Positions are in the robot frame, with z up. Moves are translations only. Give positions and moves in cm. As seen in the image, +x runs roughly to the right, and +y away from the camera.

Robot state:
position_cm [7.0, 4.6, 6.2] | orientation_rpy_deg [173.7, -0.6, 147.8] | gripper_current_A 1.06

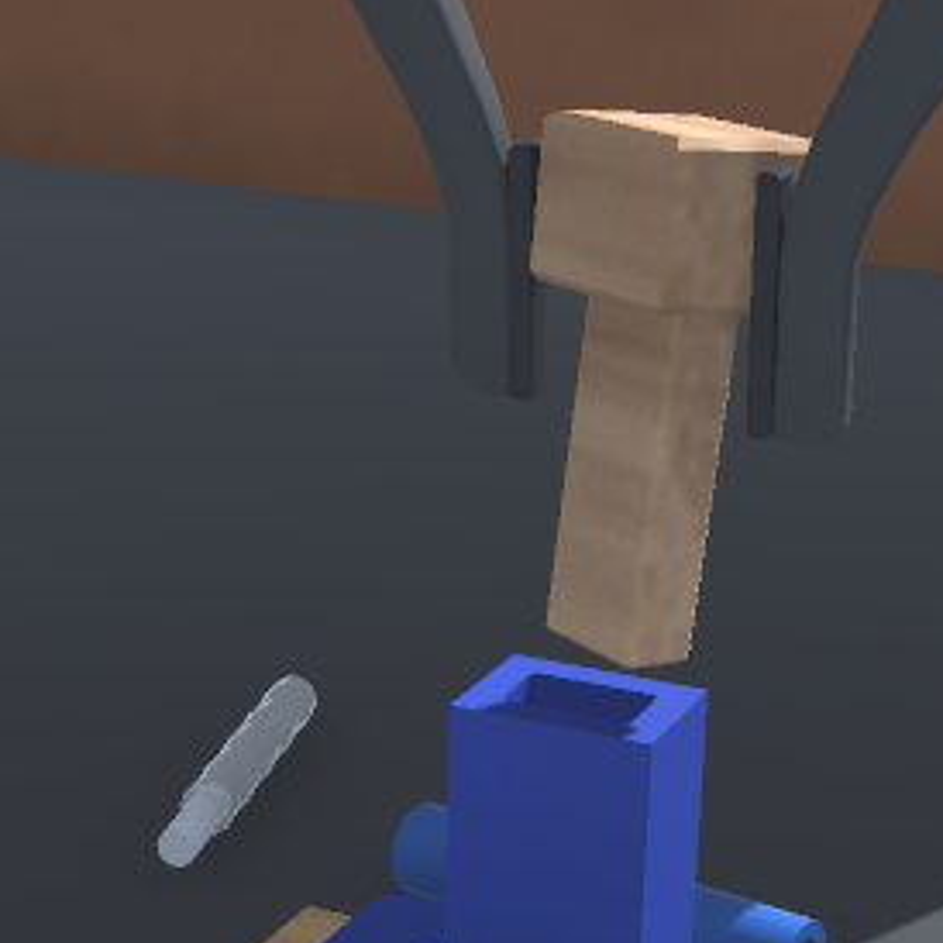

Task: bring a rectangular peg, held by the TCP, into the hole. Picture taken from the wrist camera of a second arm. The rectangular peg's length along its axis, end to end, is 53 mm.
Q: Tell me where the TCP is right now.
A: [7.0, 4.6, 6.2]
